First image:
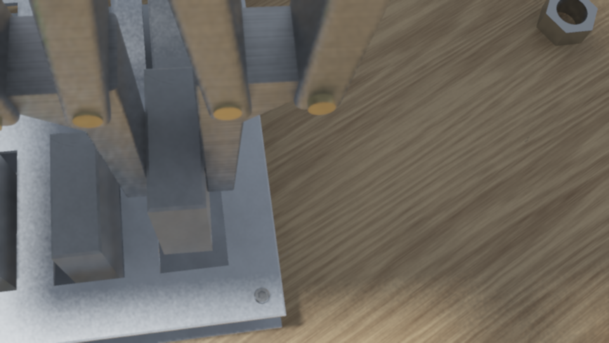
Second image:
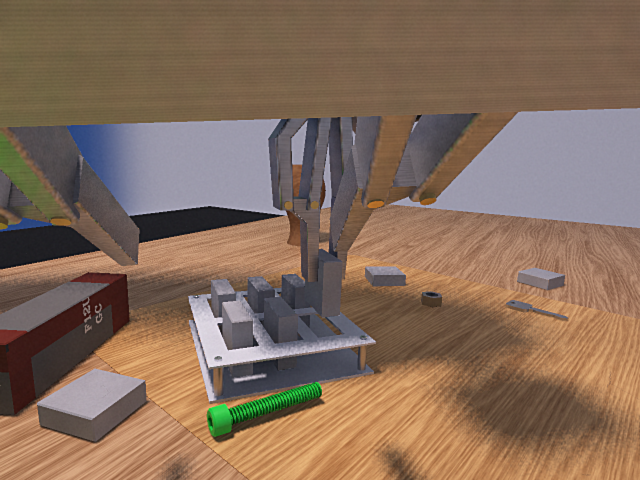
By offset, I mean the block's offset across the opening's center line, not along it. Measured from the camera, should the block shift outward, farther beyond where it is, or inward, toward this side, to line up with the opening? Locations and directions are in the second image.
Outward
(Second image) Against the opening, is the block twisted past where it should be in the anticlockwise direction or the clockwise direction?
clockwise
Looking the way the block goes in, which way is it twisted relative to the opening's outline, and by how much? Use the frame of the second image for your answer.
Clockwise, 2°
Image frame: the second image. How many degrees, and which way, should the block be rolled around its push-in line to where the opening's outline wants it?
2° counterclockwise.
